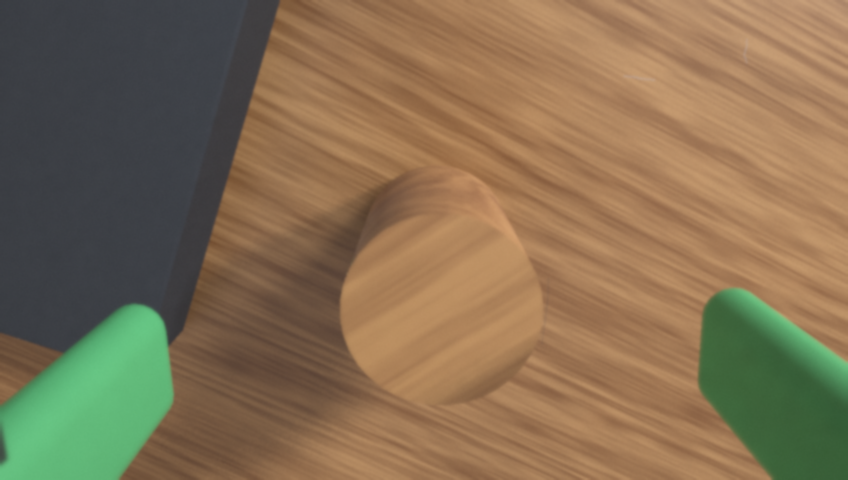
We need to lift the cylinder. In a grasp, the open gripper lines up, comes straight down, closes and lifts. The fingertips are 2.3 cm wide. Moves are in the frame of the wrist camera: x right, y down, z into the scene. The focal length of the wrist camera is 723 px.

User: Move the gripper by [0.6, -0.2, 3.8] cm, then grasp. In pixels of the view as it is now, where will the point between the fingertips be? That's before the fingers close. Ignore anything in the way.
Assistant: [454, 319]

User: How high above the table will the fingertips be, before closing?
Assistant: 4.3 cm

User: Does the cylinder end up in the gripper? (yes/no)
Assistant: yes

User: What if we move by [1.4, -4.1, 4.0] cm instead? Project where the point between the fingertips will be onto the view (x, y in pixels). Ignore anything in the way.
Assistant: [489, 158]

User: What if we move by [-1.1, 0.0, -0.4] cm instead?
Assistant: [376, 356]
